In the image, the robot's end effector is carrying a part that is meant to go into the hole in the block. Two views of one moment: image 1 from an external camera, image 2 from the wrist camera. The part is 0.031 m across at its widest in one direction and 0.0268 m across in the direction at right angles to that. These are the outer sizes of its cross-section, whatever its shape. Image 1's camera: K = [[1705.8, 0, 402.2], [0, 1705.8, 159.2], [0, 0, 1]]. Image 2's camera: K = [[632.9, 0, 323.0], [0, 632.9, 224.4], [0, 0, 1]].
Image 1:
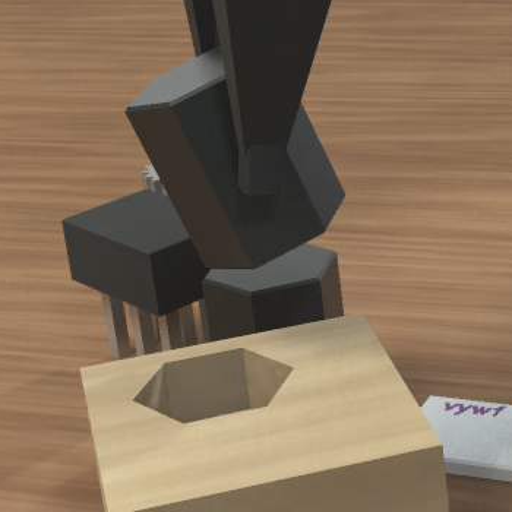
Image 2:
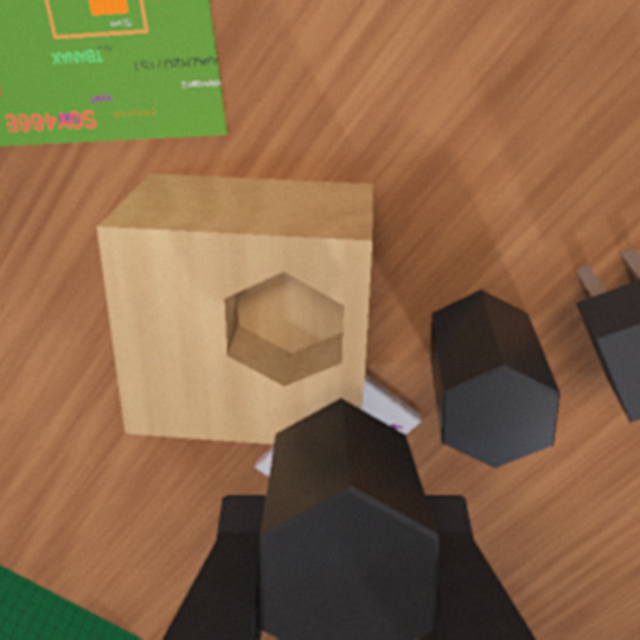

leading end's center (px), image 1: (277, 233)
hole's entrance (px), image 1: (214, 384)
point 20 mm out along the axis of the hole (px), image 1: (200, 288)
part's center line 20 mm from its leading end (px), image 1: (233, 146)
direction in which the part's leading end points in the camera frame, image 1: [0.40, 0.86, 0.30]
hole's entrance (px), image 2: (283, 331)
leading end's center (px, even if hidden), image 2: (339, 468)
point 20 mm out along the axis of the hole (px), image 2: (270, 386)
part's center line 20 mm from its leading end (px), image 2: (344, 523)
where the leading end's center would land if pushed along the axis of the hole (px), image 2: (345, 398)
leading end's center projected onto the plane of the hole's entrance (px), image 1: (290, 335)
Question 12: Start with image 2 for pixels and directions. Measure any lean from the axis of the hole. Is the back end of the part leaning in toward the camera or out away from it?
toward
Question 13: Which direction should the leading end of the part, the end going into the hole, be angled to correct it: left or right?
right
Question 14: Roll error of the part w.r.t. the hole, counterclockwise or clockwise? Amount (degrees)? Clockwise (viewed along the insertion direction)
1 deg counterclockwise
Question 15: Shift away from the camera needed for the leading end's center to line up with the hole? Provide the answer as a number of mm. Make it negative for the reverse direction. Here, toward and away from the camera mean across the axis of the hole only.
-16.2
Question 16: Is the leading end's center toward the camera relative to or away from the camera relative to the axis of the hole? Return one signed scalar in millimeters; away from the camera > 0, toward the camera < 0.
16.2
